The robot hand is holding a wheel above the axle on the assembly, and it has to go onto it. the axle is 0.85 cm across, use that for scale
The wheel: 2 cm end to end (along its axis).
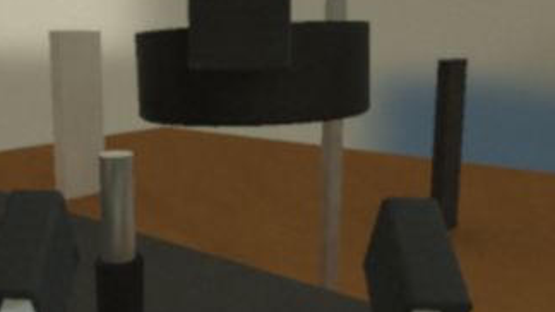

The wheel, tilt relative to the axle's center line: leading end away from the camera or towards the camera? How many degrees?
Towards, 1°
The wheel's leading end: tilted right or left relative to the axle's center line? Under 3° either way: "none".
none
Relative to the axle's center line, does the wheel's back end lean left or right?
Left
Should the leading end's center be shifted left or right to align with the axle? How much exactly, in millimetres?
Left, 33 mm
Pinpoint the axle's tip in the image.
[116, 153]
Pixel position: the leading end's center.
[252, 113]
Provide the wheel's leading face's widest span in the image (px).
230 px
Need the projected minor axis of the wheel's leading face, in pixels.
24 px
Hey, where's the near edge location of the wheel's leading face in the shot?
[268, 126]
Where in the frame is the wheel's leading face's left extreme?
[139, 118]
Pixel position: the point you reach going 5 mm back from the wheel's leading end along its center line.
[252, 92]
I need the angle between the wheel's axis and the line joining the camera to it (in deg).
84°
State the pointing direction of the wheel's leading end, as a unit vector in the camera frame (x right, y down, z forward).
[0.04, 0.99, 0.14]
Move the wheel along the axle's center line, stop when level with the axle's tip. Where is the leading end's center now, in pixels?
[252, 153]
